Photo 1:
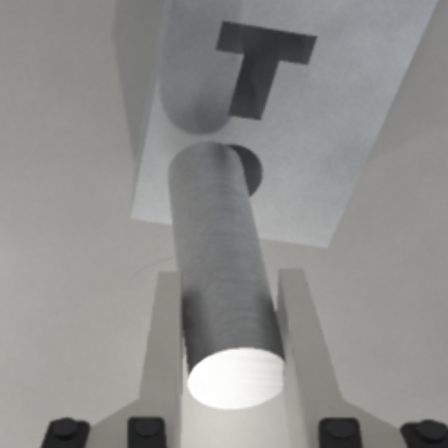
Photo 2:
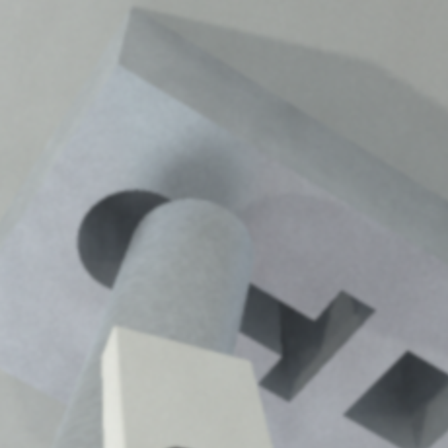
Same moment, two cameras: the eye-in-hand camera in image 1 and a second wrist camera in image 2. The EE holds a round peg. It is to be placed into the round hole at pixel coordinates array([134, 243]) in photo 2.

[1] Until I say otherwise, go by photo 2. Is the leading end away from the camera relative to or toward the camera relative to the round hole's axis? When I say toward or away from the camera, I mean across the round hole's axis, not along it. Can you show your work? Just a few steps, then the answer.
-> Photo 2: leading end at (191, 255), round hole at (134, 243)
Photo 1: leading end at (204, 173), round hole at (226, 176)
Let g be the gap along the axis, d the offset away from photo 2's camera, and s the offset to the right in photo 2
s ≈ 11.0 mm
In photo 2 it looks 0.9 mm out along the axis: 0.45 g + 0.89 d - 0.05 s = 0.9
In photo 1 it looks -1.7 mm out along the axis: 0.53 g - 0.11 d - 0.84 s = -1.7
Solving: g = 13.2 mm, d = -5.0 mm
Answer: toward
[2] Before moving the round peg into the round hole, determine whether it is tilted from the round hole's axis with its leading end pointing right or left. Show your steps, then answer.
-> Leading end at (191, 255)
20 mm back along its center line: (174, 310)
If it were straight, that would be at (187, 308)
The difference has a component of 12.4 px left
At about 5.84 px/mm, that's 12.4 / 5.84 = 2.1 mm
Its tail end leans asin(2.1 / 20) = 6° that way, so its leading end points right
Answer: right
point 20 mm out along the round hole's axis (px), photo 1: (231, 210)
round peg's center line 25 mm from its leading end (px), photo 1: (213, 227)
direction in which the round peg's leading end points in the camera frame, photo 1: [-0.01, -0.75, 0.66]
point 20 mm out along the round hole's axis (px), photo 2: (126, 292)
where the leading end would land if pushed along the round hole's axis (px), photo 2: (193, 224)
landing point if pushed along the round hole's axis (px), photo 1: (202, 151)
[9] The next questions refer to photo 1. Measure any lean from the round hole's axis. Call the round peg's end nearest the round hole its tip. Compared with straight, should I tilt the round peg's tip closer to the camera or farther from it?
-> Farther from the camera.
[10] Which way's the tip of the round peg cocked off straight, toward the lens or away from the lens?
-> Toward
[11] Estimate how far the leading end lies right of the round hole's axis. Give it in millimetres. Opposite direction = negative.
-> -6.9
